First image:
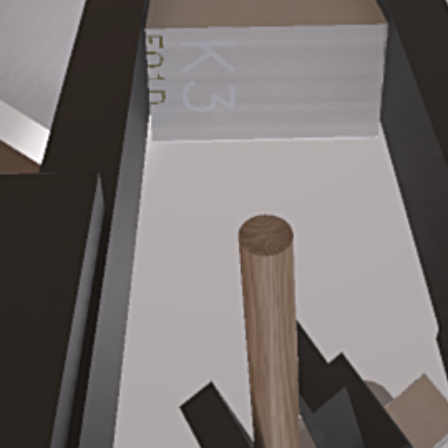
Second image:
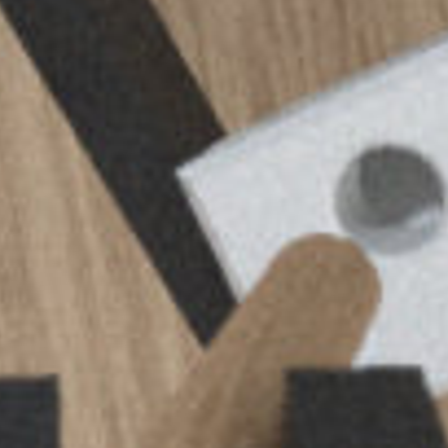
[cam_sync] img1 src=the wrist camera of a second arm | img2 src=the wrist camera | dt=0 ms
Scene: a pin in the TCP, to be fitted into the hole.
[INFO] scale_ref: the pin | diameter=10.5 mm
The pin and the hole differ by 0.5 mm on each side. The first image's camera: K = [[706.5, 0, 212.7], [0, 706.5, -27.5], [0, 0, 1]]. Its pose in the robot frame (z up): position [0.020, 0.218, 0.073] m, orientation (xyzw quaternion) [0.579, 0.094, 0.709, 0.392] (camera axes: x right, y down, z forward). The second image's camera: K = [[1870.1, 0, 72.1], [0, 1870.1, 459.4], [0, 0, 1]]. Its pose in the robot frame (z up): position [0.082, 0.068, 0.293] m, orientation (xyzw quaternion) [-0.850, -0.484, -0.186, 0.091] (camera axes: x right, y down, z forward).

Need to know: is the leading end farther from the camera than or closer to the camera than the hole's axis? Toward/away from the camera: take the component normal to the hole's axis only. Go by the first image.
farther

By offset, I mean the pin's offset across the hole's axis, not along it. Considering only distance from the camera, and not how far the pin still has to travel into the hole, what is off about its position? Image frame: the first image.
It is too far from the camera

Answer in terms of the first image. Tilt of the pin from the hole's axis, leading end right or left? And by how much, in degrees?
3° left

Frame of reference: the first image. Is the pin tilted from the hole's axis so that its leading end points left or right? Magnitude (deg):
3° left

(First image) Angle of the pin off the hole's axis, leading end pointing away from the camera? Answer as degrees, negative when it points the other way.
-2

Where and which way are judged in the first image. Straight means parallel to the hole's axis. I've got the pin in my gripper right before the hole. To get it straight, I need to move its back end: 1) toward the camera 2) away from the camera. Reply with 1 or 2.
1

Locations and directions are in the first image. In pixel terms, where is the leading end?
[265, 234]

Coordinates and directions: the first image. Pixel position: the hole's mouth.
[271, 104]

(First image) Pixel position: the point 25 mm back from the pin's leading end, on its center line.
[270, 326]

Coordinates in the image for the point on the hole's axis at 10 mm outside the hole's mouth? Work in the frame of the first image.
[270, 152]

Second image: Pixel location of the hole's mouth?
[386, 203]

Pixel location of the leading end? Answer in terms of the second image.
[322, 291]

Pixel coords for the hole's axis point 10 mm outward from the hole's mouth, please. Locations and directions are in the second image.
[366, 225]

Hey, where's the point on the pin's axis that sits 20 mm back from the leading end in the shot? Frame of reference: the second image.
[281, 359]

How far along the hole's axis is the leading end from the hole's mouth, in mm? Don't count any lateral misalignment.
30 mm

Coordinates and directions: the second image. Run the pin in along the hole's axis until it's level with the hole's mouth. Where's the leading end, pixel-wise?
[387, 216]

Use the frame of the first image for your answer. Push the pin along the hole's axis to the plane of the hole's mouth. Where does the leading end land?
[267, 101]

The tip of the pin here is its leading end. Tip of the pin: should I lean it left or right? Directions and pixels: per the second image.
Right.

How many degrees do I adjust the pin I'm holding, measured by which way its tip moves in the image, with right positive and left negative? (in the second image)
4°

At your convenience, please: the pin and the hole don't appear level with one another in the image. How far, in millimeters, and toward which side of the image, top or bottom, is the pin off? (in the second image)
Toward the bottom, 1 mm

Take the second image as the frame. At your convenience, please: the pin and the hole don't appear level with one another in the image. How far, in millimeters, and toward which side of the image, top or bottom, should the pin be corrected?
Toward the top, 1 mm
